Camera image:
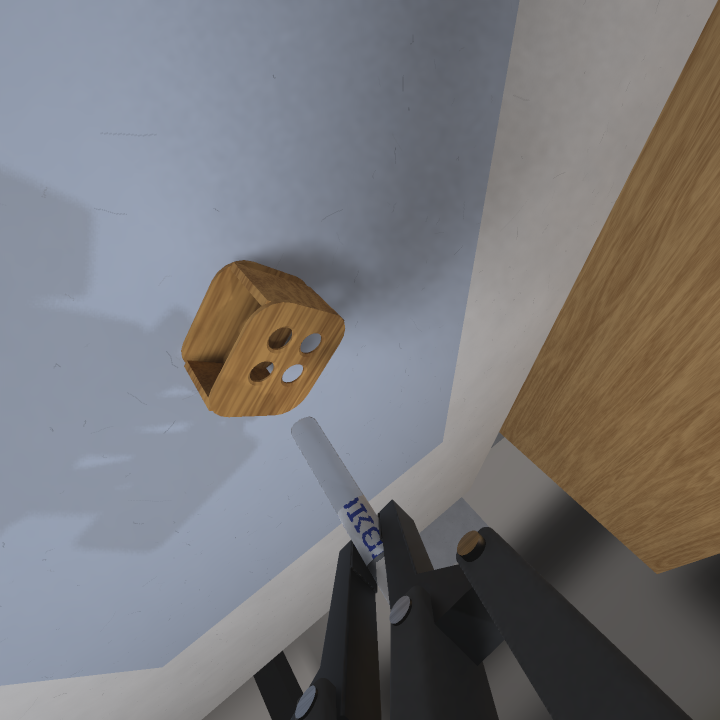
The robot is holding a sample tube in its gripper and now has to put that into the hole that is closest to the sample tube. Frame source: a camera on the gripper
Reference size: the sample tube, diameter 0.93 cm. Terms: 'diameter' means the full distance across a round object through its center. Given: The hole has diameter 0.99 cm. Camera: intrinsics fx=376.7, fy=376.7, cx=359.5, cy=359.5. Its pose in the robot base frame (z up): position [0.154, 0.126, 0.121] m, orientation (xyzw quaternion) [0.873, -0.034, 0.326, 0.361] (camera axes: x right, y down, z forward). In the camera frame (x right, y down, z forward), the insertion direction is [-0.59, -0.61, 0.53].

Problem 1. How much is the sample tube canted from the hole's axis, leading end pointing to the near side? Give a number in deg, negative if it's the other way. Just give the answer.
1
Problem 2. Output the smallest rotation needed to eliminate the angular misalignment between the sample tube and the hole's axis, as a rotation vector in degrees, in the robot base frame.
[-3, 3, 0]
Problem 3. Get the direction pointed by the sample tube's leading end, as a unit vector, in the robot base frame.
[0.06, 0.05, -1.00]
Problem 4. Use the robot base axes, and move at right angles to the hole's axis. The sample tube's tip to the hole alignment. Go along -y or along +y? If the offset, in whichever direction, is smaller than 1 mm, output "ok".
ok
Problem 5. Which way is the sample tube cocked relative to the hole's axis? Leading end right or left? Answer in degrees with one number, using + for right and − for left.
4
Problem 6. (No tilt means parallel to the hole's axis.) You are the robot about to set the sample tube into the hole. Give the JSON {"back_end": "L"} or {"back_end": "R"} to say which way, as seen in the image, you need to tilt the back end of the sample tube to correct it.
{"back_end": "R"}
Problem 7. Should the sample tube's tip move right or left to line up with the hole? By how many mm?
left, 0.3 mm
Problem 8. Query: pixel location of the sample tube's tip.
(302, 425)
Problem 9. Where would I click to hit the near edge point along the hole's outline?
(258, 366)
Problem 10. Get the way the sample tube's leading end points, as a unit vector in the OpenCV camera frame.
[-0.54, -0.66, 0.52]
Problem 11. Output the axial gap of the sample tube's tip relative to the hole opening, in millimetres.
27.4 mm
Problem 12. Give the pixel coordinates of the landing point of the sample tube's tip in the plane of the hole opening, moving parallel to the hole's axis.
(264, 373)
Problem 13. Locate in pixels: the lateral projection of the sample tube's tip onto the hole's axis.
(301, 424)
